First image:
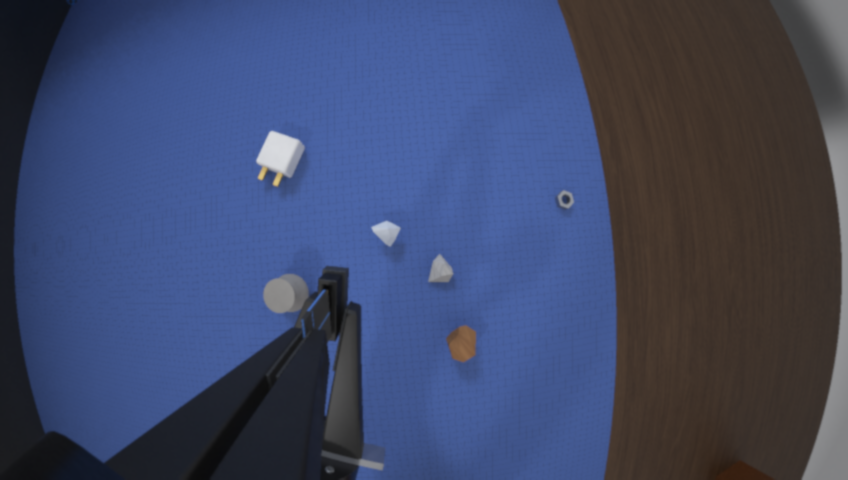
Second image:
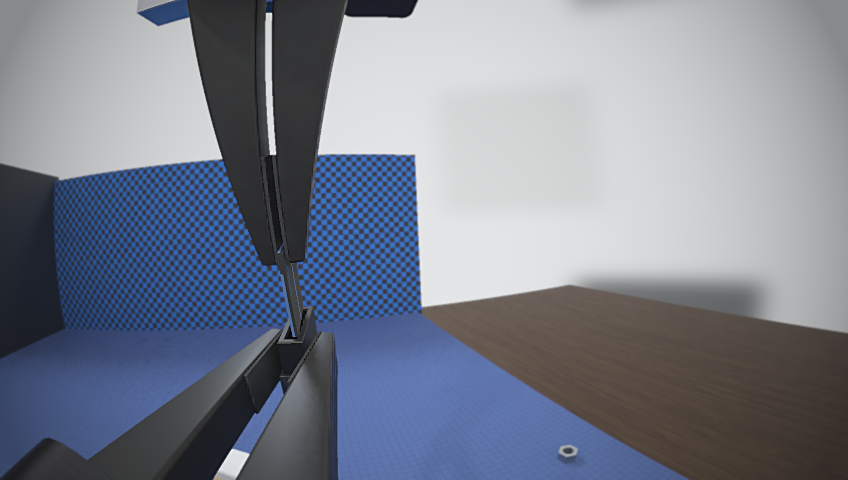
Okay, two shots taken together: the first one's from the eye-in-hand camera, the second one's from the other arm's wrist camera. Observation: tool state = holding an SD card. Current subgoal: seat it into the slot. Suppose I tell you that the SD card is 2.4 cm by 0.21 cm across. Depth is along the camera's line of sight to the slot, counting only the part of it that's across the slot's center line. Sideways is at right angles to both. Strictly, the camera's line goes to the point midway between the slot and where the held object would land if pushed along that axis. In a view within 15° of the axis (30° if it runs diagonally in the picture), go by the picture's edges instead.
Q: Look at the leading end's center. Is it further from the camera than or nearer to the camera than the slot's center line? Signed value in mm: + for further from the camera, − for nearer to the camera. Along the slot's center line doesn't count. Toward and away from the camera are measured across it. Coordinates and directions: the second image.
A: -0.6

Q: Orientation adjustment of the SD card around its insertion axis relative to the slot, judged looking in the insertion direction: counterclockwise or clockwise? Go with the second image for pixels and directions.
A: clockwise

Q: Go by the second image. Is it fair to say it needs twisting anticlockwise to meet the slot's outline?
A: No

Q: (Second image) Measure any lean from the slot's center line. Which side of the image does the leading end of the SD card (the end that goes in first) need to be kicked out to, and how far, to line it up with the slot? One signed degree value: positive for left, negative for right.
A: 3°

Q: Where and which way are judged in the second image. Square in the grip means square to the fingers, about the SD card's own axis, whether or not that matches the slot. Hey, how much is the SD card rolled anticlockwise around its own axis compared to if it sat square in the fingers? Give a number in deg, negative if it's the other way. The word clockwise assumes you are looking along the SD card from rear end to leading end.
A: -1

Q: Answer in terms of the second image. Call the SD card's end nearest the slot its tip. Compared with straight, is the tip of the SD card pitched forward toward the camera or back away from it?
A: The tip is pitched back away from the camera.

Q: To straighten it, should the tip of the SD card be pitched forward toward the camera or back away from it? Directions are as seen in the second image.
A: The tip should be pitched forward toward the camera.
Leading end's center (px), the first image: (327, 313)
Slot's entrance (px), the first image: (326, 311)
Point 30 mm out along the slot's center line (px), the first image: (308, 336)
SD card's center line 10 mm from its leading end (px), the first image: (321, 322)
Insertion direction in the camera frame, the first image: [-0.04, -0.13, 0.99]
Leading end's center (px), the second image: (298, 320)
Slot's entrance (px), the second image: (297, 322)
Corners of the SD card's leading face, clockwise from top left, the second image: (298, 306), (303, 305), (298, 337), (293, 337)
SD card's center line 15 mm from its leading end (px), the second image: (292, 285)
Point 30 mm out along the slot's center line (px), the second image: (288, 247)
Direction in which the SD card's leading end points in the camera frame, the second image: [0.01, 0.95, 0.31]
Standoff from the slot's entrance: 1.1 mm
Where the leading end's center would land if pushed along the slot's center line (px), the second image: (299, 322)
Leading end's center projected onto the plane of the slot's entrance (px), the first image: (328, 312)
